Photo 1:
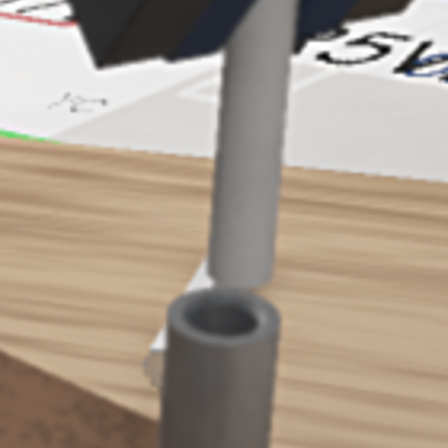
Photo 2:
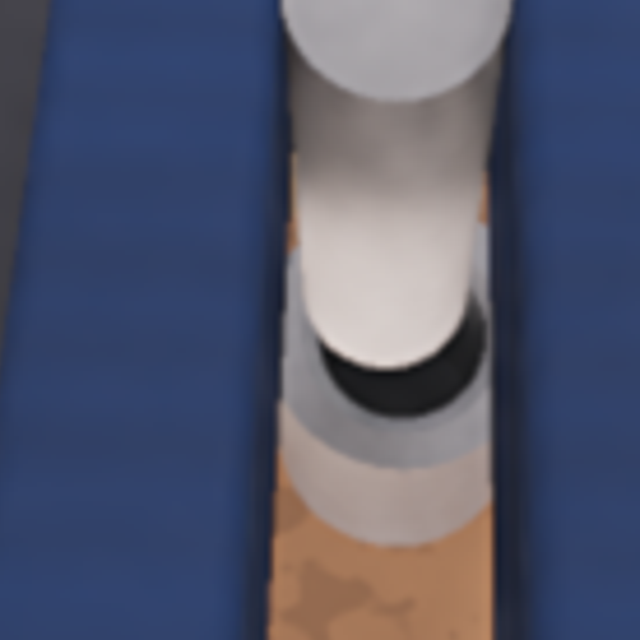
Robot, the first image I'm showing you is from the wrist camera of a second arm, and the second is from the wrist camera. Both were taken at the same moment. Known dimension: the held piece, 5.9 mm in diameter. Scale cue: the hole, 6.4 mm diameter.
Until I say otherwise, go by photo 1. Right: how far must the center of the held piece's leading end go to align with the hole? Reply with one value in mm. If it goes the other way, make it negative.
-1.1
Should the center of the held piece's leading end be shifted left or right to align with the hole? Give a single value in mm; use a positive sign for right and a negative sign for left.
-1.1
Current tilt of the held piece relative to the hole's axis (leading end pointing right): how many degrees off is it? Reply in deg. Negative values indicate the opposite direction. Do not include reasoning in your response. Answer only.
0
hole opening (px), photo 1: [223, 315]
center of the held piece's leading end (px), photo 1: [239, 272]
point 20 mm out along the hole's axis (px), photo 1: [239, 114]
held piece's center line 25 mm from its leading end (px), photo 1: [260, 14]
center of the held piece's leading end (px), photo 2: [385, 284]
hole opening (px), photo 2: [402, 332]
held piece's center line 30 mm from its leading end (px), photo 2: [392, 86]
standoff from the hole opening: 4.7 mm
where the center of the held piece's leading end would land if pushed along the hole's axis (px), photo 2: [384, 308]
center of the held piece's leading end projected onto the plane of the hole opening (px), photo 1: [235, 318]
